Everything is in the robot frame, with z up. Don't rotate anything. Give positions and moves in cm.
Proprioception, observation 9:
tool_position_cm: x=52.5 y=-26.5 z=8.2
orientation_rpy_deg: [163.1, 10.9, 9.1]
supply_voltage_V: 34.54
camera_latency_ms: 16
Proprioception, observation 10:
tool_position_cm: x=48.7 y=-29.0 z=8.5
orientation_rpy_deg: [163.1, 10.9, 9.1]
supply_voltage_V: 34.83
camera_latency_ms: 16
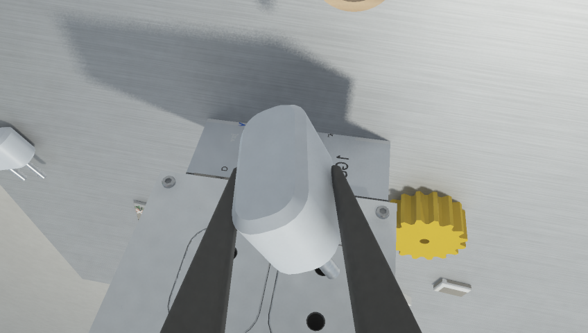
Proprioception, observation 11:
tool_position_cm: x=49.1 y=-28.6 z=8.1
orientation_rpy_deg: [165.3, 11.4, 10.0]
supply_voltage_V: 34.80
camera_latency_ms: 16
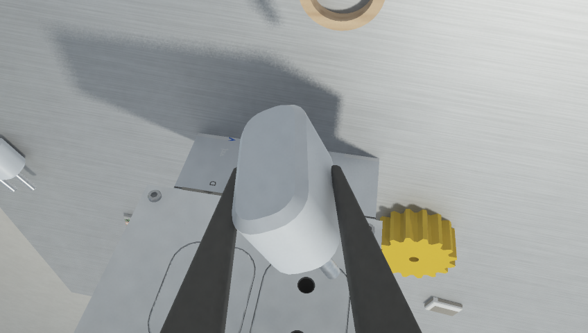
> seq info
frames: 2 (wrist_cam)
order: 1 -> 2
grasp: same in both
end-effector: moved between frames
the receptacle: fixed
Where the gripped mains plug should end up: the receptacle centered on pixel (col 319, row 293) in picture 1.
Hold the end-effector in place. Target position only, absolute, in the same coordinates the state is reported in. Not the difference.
x=49.1 y=-28.6 z=8.1
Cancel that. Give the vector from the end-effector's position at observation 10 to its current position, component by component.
x=0.4 y=0.4 z=-0.4
